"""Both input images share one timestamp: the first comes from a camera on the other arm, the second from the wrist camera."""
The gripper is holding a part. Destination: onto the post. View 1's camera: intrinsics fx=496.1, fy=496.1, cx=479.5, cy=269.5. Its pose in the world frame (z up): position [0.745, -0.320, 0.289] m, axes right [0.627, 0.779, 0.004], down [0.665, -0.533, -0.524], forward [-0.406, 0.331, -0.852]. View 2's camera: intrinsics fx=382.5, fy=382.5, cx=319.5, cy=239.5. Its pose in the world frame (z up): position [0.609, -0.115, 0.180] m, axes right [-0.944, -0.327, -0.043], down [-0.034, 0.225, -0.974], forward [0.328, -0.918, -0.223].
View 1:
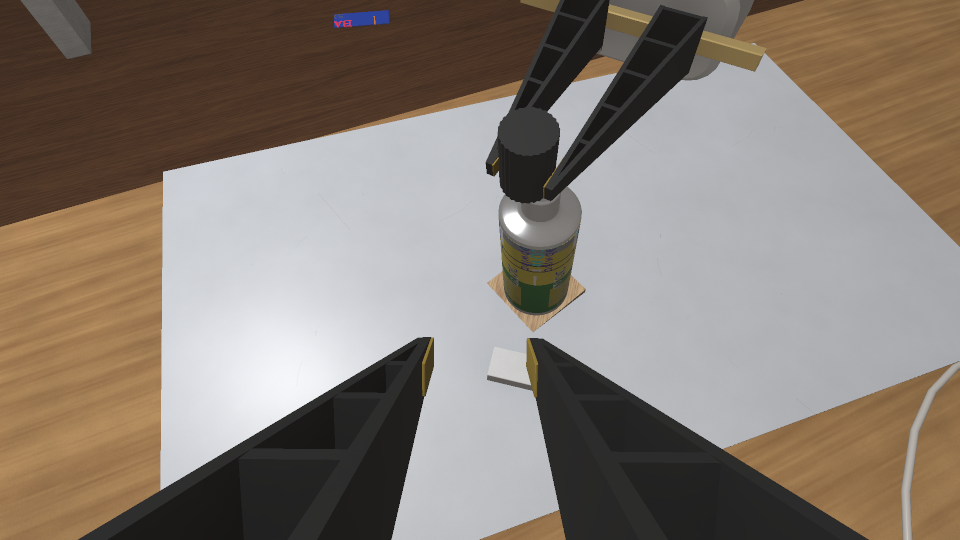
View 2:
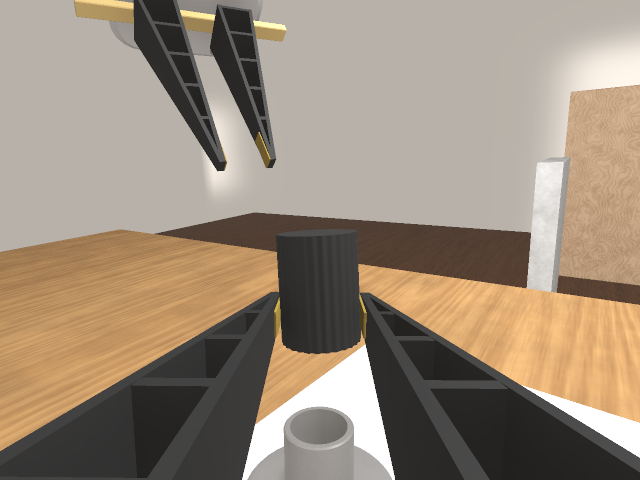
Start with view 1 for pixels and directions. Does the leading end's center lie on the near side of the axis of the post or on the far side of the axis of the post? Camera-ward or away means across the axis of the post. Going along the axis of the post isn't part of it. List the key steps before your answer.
View 1: leading end at (526, 180), post at (541, 188)
View 2: leading end at (321, 338), post at (318, 425)
Let g be the gap along the axis, d the offset away from view 1's camera, and s the offset to the right in view 1
s ≈ -6.7 mm
In view 1 it looks 3.1 mm out along the axis: 0.6 g + 0.8 d + 0.02 s = 3.1
In view 2 it looks 23.3 mm out along the axis: 0.84 g - 0.49 d - 0.25 s = 23.3
Solving: g = 19.5 mm, d = -10.6 mm
Answer: Near side
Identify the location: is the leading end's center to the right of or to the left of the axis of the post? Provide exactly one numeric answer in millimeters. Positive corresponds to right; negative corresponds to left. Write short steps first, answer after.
Leading end at (526, 180), post at (541, 188)
Gap along the axis ≈ 19.6 mm
Pushed straight on, it lands at (526, 206)
Its miss has a component of 14.2 px left
Scale that way ≈ 2.13 px/mm
Offset = 14.2 / 2.13 = 6.7 mm
Answer: -6.7
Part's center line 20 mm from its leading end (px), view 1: (527, 150)
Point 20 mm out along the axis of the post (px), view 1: (542, 160)
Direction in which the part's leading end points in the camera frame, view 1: [0.06, 0.43, 0.90]
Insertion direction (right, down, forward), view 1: [0.07, 0.47, 0.88]
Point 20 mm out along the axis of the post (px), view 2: (318, 355)
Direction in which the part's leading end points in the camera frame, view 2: [0.05, 0.99, 0.10]
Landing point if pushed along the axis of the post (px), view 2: (322, 400)
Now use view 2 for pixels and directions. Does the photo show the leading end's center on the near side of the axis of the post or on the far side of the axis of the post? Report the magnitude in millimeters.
12.6 mm to the far side
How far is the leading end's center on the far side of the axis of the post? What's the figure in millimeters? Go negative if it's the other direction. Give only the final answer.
12.6
